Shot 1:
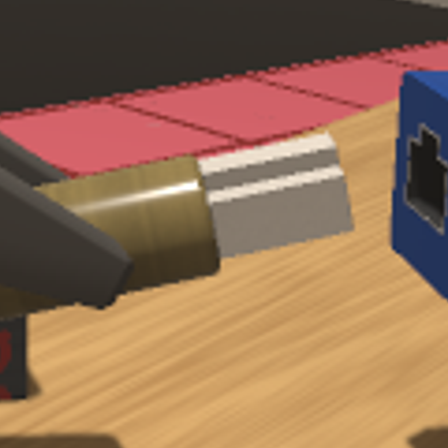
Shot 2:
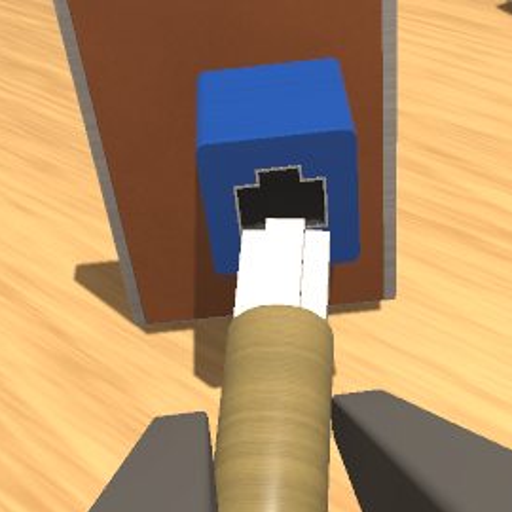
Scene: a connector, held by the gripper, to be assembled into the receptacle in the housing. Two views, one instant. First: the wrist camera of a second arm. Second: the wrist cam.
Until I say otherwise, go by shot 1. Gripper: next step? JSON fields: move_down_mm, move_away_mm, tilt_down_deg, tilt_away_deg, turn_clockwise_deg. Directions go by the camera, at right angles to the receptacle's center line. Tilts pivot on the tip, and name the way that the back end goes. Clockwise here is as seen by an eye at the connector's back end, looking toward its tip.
{"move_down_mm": 0.1, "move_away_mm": 0.2, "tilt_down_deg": -10, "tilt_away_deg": -11, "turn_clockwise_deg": -2}
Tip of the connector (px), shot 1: (341, 185)
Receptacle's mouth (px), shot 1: (426, 184)
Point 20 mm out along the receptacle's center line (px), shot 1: (254, 188)
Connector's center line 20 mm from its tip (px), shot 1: (164, 223)
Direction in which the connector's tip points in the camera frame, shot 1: [0.97, -0.21, 0.09]
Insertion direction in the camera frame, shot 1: [0.95, -0.05, 0.30]
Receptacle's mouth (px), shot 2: (281, 206)
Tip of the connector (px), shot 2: (287, 246)
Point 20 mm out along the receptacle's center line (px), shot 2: (290, 290)
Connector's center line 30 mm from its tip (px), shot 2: (273, 435)
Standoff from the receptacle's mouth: 1.02 cm
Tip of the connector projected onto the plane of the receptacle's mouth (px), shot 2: (282, 206)
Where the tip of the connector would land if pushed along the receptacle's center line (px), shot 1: (427, 183)
